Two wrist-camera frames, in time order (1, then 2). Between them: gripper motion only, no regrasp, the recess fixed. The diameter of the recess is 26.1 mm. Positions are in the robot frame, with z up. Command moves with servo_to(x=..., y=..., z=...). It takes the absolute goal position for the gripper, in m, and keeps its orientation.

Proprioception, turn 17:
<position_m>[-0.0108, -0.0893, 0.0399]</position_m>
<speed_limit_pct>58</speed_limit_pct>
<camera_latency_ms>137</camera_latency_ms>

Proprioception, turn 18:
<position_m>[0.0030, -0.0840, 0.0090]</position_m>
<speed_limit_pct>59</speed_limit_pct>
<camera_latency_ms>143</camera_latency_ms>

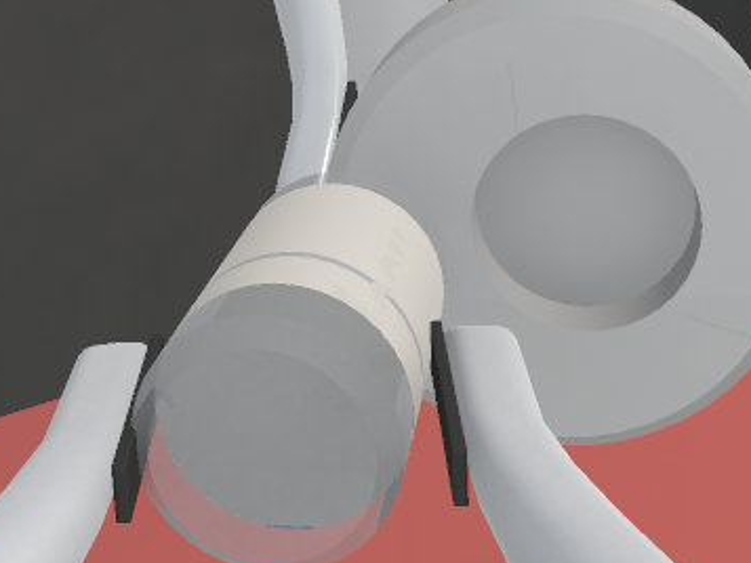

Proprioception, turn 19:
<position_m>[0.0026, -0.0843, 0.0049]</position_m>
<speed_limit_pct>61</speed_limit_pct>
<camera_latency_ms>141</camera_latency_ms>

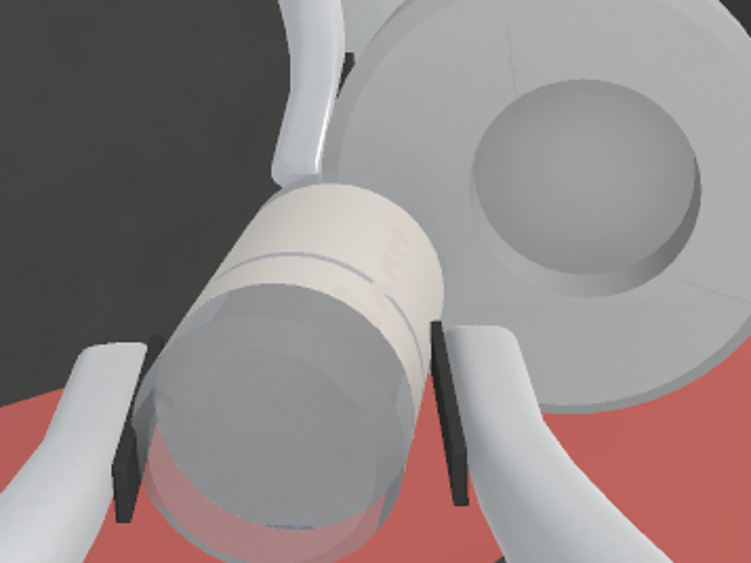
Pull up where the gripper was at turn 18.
[0.0030, -0.0840, 0.0090]
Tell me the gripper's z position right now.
0.0049
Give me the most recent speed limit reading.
61%
